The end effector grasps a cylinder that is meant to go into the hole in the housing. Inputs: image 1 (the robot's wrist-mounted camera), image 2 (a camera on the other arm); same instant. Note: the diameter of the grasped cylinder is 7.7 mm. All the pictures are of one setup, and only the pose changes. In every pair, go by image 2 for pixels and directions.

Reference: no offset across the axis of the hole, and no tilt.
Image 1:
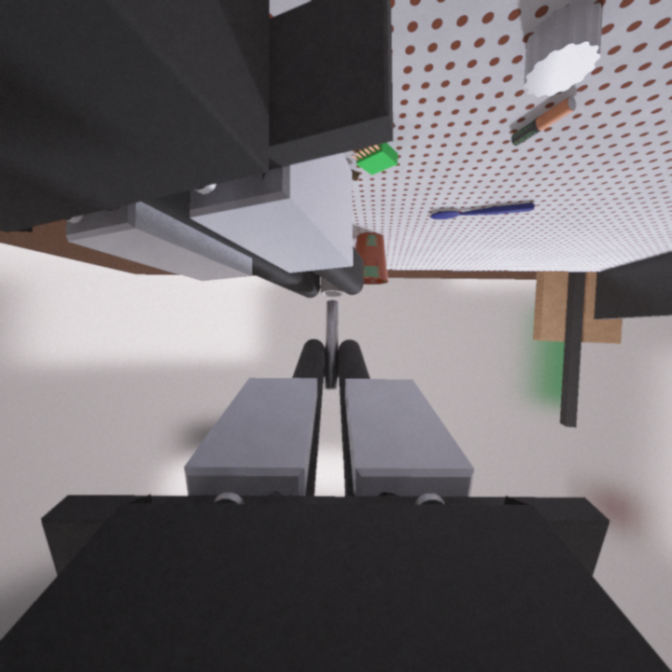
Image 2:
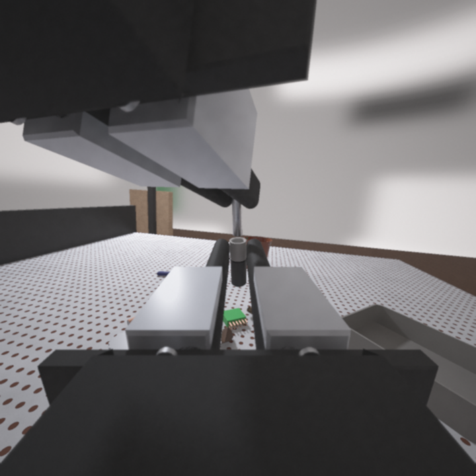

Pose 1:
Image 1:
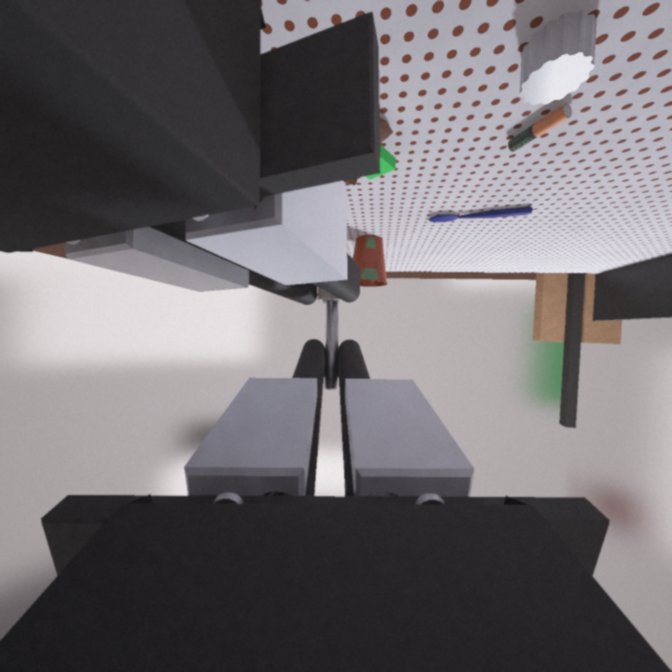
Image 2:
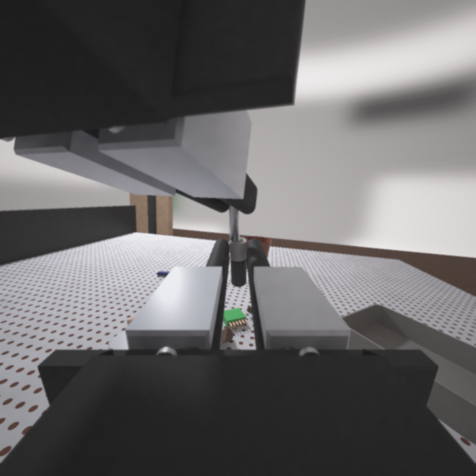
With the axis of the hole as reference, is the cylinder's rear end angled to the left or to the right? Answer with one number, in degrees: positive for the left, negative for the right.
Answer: 0

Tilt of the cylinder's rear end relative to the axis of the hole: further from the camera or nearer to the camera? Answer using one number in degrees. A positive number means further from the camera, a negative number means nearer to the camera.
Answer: 0

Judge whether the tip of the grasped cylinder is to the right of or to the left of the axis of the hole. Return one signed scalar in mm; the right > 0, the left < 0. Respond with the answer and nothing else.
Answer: -2.3

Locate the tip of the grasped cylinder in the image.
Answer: (234, 240)

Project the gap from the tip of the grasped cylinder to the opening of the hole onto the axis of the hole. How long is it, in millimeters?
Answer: 0.7 mm

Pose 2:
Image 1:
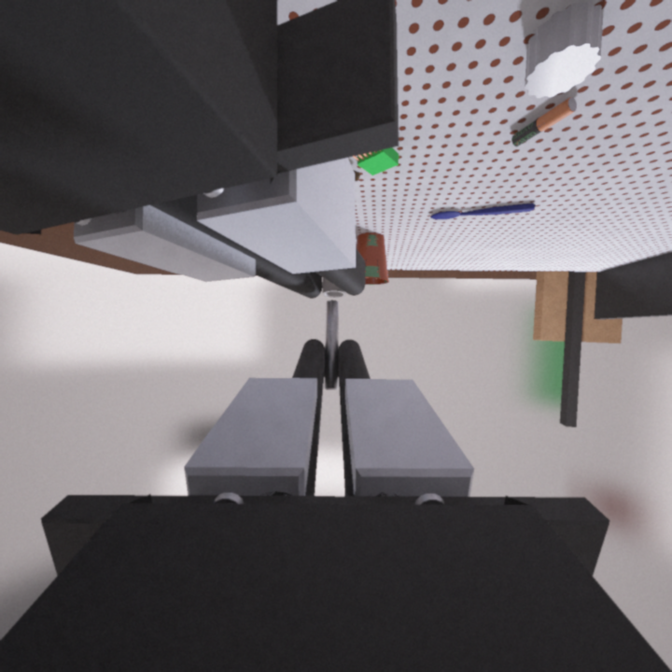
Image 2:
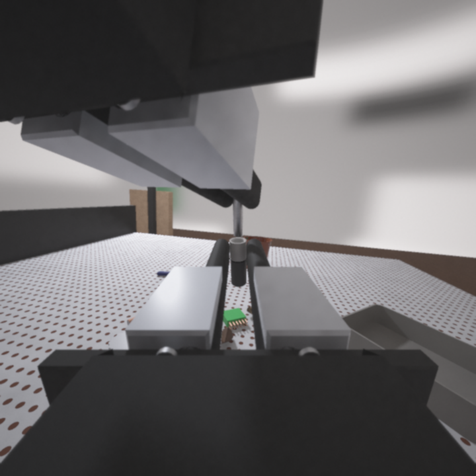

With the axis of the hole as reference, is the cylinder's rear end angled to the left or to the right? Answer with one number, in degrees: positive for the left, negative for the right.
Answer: 0

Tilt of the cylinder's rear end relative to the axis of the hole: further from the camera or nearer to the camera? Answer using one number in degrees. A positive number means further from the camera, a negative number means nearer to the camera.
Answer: 0

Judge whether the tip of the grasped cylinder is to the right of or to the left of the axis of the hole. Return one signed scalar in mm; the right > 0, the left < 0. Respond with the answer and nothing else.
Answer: 0.6

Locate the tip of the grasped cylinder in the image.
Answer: (238, 235)

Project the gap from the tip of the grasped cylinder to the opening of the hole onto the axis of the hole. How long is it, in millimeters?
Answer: 4.4 mm
